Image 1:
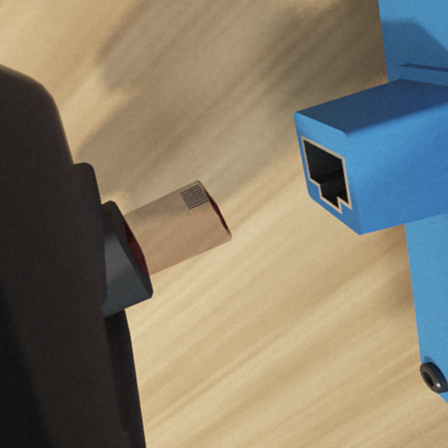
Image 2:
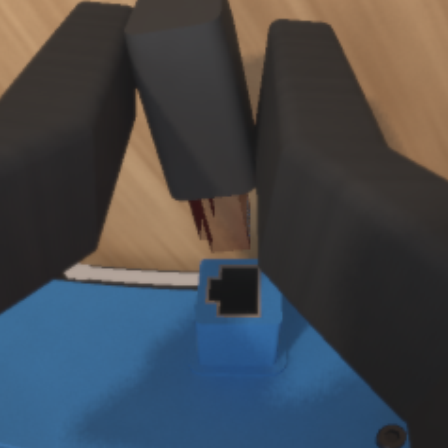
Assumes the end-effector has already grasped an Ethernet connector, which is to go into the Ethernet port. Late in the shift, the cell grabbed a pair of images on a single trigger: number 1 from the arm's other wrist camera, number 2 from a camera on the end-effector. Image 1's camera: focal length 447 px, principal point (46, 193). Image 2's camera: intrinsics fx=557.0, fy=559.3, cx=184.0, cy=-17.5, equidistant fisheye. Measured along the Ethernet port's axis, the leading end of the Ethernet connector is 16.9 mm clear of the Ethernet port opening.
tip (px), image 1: (215, 206)
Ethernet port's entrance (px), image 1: (324, 169)
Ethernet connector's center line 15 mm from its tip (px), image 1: (132, 244)
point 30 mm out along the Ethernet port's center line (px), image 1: (136, 224)
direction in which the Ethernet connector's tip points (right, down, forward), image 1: [0.86, -0.44, -0.24]
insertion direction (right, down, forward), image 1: [0.93, -0.30, -0.20]
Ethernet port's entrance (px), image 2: (239, 290)
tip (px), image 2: (231, 228)
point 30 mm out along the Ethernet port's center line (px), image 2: (240, 177)
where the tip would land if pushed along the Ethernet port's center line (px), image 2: (231, 285)
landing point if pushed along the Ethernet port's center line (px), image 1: (322, 176)
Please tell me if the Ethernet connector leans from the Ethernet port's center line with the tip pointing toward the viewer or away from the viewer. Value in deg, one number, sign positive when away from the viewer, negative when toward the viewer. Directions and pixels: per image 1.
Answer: -4
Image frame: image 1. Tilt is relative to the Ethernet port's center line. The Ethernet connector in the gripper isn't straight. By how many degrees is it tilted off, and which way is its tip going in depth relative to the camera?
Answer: 4°, tip toward the camera
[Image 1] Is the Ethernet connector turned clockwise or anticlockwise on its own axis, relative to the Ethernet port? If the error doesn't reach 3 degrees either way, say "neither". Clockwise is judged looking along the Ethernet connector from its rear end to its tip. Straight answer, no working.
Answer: neither
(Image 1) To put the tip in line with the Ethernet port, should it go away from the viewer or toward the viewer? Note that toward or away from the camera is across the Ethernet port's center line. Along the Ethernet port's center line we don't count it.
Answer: toward
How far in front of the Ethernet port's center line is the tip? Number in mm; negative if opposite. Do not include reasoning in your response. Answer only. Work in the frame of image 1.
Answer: -2
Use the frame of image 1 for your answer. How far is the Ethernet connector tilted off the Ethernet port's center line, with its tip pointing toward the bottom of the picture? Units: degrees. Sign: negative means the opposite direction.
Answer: -9
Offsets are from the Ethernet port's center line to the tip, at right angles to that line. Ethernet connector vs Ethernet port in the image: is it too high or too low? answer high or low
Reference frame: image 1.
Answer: low
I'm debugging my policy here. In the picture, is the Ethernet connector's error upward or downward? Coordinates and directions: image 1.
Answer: Downward
